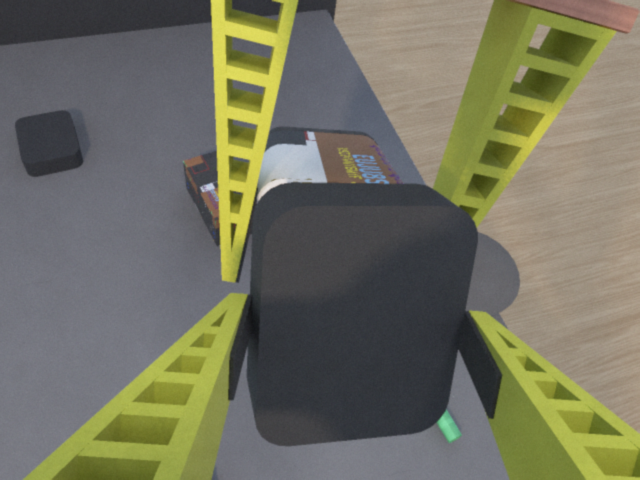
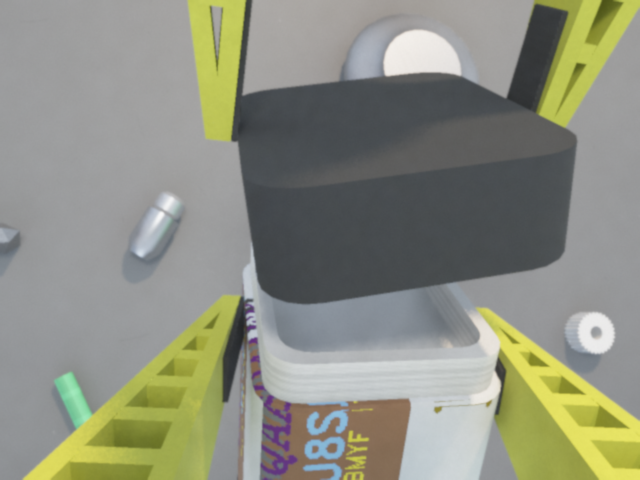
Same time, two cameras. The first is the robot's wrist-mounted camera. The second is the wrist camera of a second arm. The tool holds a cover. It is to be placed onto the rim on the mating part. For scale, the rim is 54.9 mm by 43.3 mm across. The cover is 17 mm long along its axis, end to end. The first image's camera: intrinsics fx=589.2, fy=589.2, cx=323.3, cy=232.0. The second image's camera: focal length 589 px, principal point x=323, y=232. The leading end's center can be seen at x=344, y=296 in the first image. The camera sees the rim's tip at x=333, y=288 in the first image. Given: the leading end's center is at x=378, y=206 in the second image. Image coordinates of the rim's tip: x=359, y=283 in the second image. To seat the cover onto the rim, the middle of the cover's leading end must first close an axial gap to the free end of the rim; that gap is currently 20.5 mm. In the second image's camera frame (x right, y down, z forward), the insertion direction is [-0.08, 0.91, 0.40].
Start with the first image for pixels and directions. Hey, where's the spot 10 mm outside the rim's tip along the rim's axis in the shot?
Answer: x=336, y=304
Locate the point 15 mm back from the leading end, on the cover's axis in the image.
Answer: x=362, y=326
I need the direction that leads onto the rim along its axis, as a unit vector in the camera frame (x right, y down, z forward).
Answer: [-0.07, -0.37, 0.93]
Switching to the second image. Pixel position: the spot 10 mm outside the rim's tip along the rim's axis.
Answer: x=364, y=240
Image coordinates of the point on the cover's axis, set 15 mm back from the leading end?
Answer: x=375, y=128
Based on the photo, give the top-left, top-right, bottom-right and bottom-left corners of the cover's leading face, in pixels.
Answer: x=243, y=170, x=445, y=144, x=588, y=262, x=261, y=314
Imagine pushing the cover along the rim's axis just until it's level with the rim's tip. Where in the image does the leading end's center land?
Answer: x=366, y=302
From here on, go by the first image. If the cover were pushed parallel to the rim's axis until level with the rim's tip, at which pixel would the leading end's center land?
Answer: x=336, y=262
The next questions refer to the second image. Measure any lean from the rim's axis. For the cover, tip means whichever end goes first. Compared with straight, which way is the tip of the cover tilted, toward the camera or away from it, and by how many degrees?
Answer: Away from the camera, 4°
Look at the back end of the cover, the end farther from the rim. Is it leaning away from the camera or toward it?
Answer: Toward it
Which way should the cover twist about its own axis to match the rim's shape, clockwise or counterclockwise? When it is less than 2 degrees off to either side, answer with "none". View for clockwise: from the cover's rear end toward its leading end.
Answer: none
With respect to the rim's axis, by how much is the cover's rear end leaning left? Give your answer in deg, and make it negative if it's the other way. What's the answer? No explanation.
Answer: 9
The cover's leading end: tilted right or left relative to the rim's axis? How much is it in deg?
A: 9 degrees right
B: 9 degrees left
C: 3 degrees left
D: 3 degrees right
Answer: A
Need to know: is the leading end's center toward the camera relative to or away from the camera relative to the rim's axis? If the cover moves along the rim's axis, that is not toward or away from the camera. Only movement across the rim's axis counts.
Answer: toward
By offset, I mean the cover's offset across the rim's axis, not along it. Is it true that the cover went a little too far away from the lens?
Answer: No
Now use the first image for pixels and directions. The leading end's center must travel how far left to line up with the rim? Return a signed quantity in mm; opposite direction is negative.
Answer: 2
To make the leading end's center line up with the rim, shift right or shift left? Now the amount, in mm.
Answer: left, 2 mm
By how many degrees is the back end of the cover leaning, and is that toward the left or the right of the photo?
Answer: 9°, toward the right.
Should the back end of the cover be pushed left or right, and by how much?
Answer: Left, 9°
